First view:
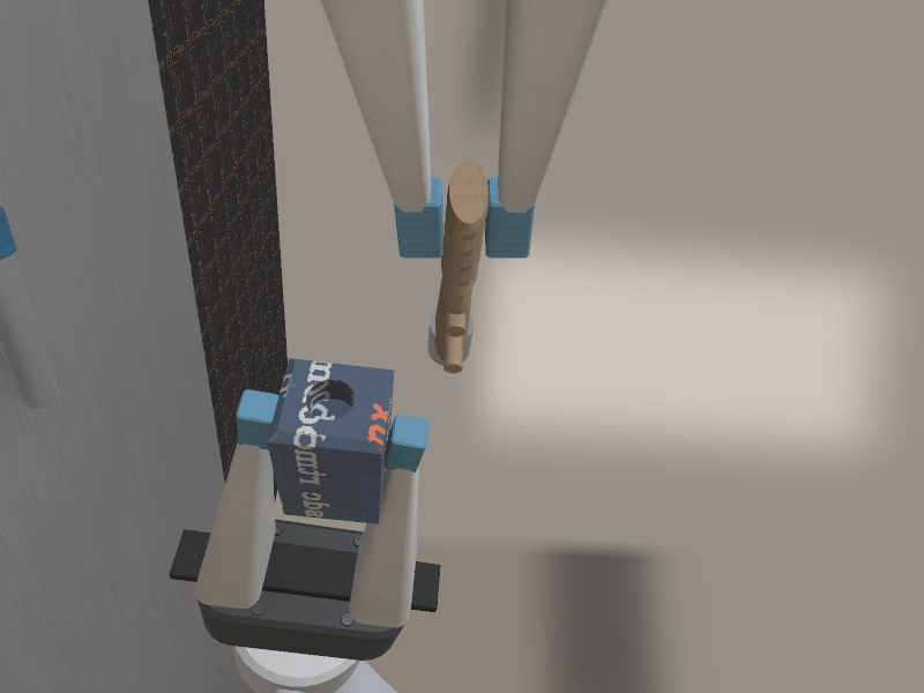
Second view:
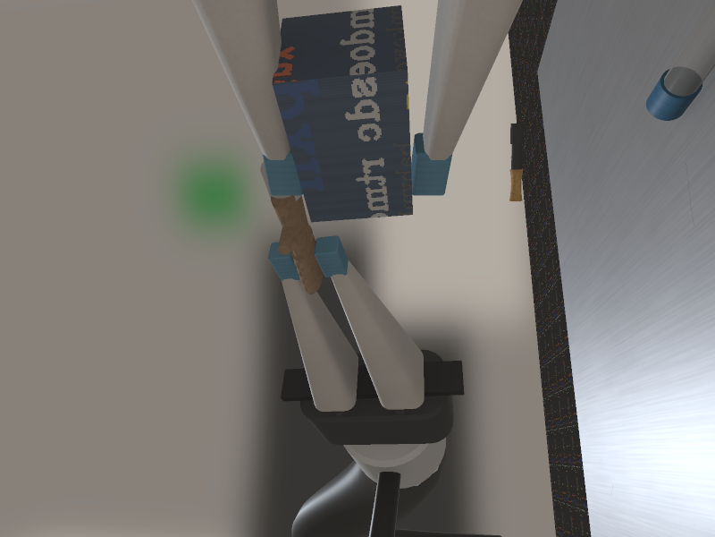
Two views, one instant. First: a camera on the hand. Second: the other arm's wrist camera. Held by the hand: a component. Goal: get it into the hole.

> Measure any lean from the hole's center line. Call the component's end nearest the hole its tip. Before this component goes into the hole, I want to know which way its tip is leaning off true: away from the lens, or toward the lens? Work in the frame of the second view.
Away from the lens
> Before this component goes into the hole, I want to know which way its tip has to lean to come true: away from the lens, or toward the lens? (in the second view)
Toward the lens
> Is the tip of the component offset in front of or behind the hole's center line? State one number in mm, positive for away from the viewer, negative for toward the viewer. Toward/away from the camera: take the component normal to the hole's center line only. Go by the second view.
+22.9
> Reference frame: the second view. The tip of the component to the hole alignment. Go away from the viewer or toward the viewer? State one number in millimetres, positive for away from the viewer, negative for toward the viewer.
-22.9
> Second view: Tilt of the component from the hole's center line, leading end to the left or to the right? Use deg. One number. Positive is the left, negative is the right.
+0.6
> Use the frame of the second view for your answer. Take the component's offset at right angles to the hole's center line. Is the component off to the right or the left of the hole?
It's off to the left.
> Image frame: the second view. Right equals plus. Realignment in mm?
24.0 mm
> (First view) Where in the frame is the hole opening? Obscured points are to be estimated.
(330, 399)
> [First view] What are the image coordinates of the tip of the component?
(448, 349)
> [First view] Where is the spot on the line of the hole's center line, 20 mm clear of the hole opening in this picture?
(327, 351)
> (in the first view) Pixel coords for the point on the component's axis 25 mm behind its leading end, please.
(455, 292)
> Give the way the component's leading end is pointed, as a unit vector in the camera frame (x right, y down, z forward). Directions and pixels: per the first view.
[-0.09, 0.54, 0.84]
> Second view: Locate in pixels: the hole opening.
(364, 190)
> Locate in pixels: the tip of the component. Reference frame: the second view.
(276, 164)
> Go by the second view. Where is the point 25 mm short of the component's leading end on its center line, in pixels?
(295, 220)
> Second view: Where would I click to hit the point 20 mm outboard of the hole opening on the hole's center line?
(371, 234)
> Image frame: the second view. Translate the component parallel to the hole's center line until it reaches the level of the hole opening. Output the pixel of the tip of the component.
(274, 157)
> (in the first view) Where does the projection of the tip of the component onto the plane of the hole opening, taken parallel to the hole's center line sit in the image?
(447, 356)
